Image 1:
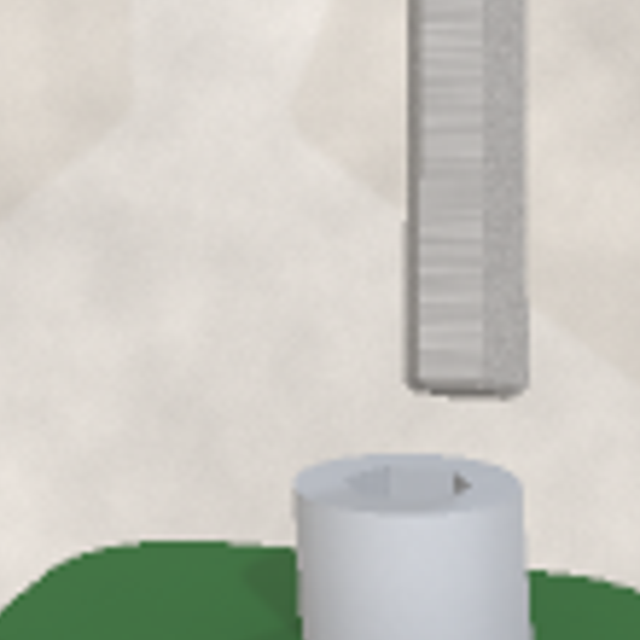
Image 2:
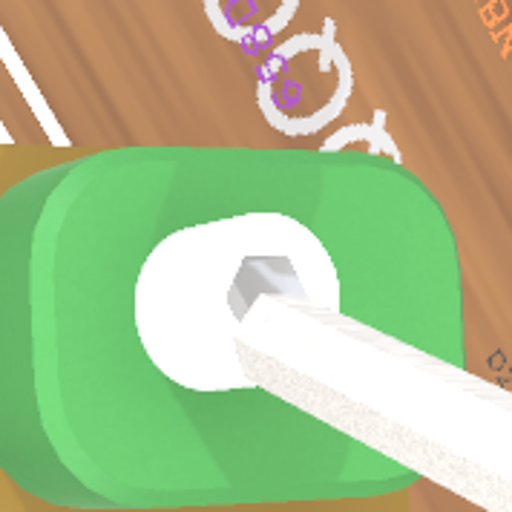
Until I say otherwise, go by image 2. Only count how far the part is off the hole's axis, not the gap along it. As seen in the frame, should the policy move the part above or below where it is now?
Above

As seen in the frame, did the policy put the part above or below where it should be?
Below

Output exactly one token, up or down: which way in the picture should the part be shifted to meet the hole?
up

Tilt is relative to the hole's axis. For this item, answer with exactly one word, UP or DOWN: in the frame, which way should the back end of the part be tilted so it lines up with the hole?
UP

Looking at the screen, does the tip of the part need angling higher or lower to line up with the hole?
Lower

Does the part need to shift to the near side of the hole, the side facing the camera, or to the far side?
far
